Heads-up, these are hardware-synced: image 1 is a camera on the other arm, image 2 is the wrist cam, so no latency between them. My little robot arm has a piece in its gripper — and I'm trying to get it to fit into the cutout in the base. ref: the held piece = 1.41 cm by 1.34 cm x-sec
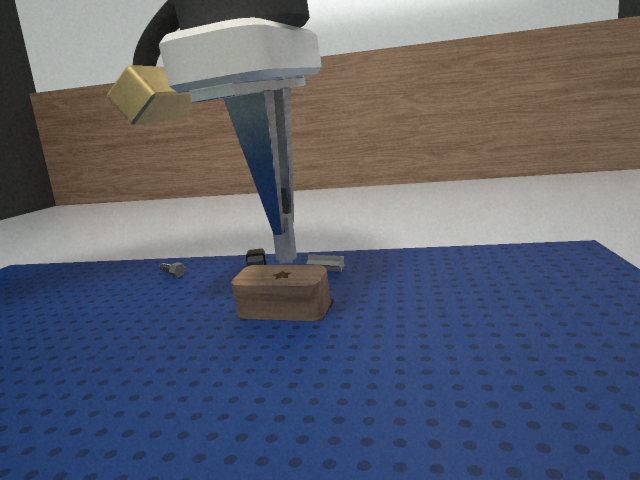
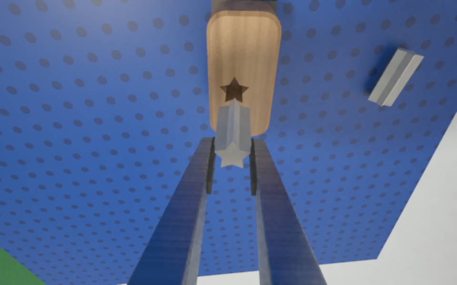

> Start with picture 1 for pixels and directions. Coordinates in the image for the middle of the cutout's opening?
(281, 275)
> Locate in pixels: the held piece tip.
(286, 259)
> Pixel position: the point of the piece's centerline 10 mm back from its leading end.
(284, 245)
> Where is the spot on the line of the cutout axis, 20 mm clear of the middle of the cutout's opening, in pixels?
(277, 247)
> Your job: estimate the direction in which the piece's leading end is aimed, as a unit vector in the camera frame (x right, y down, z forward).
[0.09, 0.94, 0.34]
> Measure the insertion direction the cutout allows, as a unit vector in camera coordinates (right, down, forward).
[0.12, 0.94, 0.33]
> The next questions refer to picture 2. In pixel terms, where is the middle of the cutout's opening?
(234, 91)
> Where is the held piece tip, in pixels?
(234, 111)
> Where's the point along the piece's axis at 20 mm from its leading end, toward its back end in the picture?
(233, 138)
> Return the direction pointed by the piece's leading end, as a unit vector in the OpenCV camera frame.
[0.04, -0.64, 0.77]
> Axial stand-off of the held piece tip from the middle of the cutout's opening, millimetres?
11 mm
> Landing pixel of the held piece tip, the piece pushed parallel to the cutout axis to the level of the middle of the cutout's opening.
(234, 100)
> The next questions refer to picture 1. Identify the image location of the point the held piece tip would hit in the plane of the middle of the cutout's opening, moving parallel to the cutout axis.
(288, 274)
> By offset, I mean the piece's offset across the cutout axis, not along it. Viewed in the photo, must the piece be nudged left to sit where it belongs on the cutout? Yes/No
Yes
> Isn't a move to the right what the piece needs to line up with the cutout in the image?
No
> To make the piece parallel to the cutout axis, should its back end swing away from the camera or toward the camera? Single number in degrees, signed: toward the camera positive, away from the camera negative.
-1
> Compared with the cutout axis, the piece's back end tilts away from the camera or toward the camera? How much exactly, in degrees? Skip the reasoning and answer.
1 degree toward
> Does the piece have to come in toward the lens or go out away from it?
out
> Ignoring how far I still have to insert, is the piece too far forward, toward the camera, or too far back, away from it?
It's too far forward.
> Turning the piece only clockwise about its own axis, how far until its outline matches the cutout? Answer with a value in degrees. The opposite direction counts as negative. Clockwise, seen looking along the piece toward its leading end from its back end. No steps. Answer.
0
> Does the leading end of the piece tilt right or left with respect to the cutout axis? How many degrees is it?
2 degrees left
